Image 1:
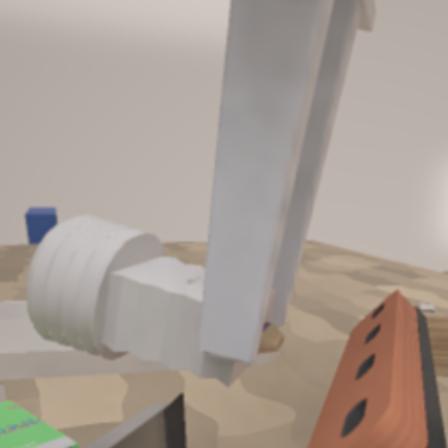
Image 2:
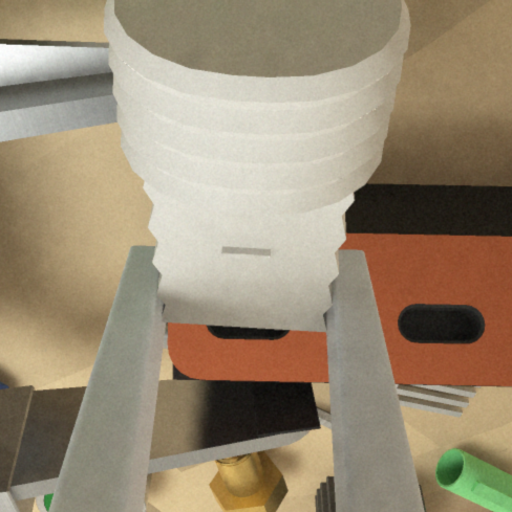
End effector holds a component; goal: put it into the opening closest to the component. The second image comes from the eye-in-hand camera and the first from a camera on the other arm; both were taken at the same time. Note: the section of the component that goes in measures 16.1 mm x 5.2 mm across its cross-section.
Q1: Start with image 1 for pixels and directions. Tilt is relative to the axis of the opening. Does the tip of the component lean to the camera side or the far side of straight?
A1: It leans to the camera side, by 13°.
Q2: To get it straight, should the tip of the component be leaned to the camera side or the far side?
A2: Lean it 13° to the far side.
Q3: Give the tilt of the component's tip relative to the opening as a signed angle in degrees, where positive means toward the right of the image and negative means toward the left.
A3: +28°
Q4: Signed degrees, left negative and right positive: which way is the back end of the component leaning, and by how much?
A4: -28°
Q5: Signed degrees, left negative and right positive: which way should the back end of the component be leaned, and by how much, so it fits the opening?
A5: +28°
